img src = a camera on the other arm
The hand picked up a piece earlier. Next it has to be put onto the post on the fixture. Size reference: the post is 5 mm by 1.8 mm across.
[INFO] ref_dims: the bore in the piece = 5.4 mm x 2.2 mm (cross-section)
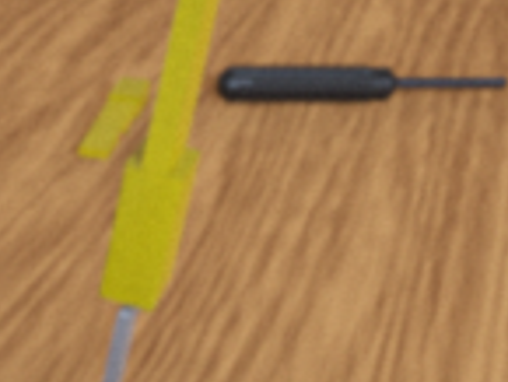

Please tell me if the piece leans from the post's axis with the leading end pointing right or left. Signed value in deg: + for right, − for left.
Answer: 0

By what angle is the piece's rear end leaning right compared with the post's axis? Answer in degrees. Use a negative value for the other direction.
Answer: 0

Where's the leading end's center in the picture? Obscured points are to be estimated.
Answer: [135, 287]

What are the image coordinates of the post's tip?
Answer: [129, 304]

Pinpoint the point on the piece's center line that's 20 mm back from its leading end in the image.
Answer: [166, 146]

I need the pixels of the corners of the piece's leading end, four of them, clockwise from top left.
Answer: [119, 262], [171, 277], [151, 313], [97, 297]

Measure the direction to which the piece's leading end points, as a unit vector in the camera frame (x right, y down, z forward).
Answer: [-0.15, 0.83, 0.54]

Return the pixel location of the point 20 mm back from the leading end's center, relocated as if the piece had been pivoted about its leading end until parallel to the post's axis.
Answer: [166, 146]

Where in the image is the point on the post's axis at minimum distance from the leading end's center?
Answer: [133, 286]

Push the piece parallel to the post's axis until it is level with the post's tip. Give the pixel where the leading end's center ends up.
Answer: [131, 304]

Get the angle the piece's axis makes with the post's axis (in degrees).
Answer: 0
